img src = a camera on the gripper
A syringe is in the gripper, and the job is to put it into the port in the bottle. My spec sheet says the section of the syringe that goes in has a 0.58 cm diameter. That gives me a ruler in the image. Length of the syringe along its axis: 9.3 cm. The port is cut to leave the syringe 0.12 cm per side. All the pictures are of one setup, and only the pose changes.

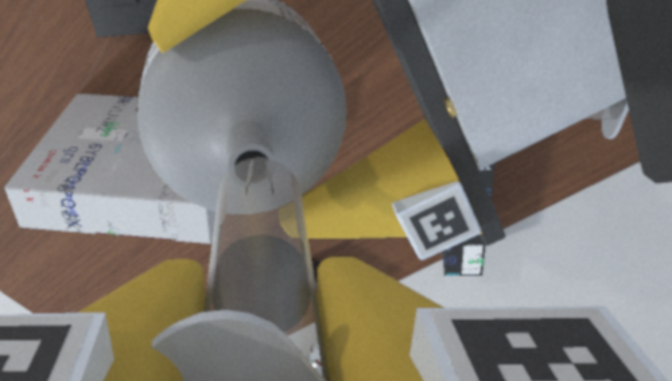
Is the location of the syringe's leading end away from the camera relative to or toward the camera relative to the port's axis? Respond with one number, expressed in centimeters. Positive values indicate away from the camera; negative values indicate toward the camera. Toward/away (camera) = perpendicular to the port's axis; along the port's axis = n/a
0.0
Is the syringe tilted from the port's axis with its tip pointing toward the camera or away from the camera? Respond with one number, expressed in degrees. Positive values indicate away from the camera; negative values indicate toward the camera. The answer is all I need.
+4.1
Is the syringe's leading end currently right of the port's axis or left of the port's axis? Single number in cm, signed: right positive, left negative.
+0.2
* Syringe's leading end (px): (259, 167)
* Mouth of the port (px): (252, 166)
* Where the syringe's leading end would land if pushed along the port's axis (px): (258, 163)

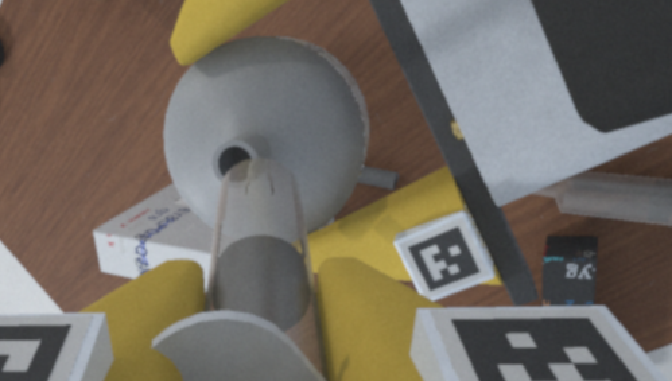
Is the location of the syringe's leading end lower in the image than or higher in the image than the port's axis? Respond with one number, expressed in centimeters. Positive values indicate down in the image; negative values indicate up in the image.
0.0
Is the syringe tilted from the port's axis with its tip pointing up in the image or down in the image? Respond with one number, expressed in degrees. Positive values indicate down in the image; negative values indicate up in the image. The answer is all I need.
-11.2
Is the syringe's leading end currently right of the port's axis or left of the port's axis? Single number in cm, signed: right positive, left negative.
+0.6
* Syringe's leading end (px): (259, 167)
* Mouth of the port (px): (235, 164)
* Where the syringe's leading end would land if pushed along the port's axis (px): (260, 166)

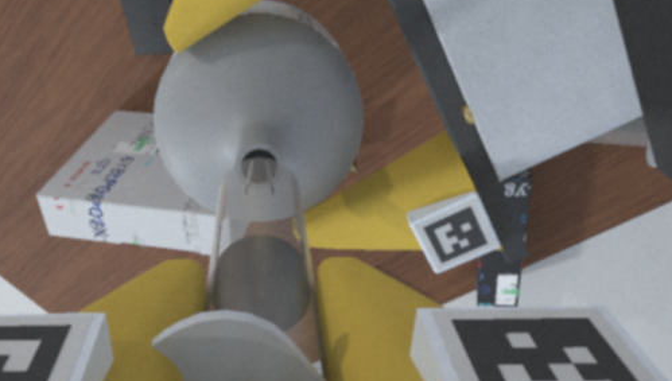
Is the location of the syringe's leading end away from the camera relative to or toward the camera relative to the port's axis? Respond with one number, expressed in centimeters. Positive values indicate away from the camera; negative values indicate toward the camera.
0.0
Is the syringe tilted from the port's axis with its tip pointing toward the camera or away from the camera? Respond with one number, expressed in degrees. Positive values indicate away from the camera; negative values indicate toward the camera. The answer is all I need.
0.0
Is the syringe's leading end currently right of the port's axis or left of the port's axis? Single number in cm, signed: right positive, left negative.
0.0
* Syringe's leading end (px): (259, 167)
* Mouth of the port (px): (259, 166)
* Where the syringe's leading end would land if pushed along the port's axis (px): (259, 166)
